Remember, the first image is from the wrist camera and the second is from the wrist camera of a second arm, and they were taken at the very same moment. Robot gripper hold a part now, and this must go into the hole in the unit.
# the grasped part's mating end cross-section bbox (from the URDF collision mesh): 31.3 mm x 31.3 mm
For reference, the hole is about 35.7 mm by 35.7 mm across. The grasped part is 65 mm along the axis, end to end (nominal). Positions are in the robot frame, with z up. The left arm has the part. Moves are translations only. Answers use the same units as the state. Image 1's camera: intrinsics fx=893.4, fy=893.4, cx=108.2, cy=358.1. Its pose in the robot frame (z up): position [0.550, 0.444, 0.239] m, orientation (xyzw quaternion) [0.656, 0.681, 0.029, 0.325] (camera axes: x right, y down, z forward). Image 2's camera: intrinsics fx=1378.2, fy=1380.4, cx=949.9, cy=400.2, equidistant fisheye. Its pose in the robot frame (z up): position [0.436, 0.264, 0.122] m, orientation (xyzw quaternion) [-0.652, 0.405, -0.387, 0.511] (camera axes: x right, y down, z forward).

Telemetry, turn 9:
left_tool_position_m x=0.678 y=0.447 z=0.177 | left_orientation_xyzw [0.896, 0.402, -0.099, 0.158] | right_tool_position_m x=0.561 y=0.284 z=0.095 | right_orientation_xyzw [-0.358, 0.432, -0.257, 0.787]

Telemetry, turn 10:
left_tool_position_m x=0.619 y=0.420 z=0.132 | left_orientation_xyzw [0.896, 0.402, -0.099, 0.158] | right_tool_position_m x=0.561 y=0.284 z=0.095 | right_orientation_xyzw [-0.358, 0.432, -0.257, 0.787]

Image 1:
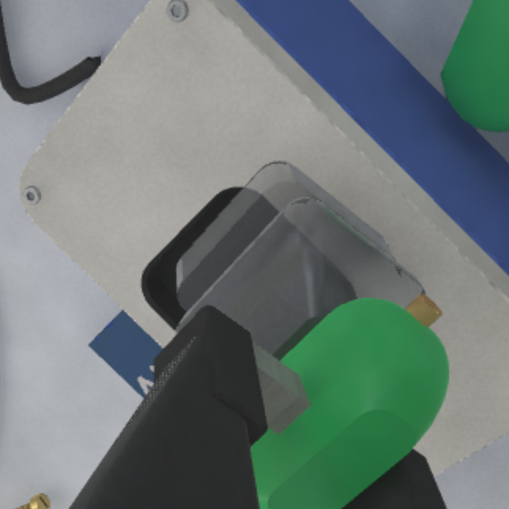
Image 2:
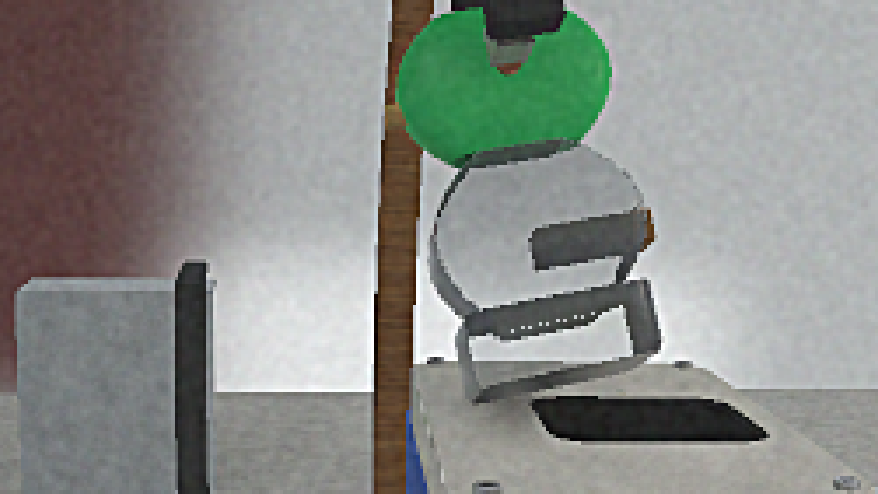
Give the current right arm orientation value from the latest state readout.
[-0.358, 0.432, -0.257, 0.787]
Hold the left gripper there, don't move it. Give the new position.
x=0.619 y=0.420 z=0.132
